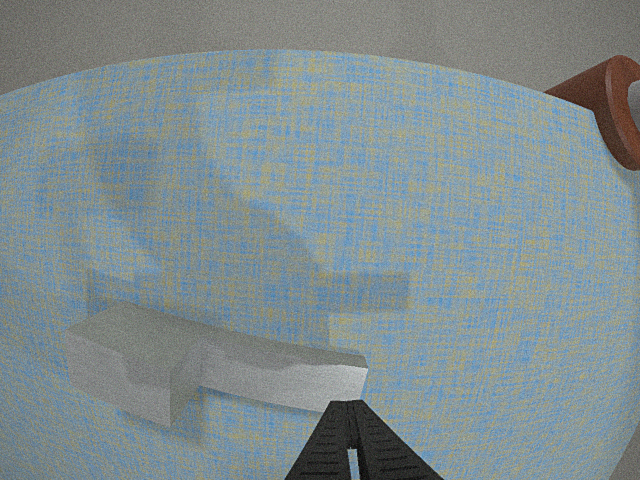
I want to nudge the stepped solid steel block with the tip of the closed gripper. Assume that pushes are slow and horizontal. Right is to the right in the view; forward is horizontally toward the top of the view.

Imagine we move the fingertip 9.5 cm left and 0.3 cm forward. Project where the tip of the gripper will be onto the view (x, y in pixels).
(144, 384)

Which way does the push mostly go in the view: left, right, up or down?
left

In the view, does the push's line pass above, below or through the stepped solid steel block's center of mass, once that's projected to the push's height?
Through it

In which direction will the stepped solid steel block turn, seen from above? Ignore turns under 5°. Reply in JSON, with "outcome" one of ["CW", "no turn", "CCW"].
{"outcome": "no turn"}

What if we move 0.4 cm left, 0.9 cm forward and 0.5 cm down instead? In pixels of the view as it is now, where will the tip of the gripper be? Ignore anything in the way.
(337, 383)

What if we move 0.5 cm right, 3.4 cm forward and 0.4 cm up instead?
(363, 338)

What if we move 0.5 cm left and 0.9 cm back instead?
(334, 420)

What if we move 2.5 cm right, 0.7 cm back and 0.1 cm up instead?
(400, 416)

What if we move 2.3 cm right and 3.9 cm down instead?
(381, 365)
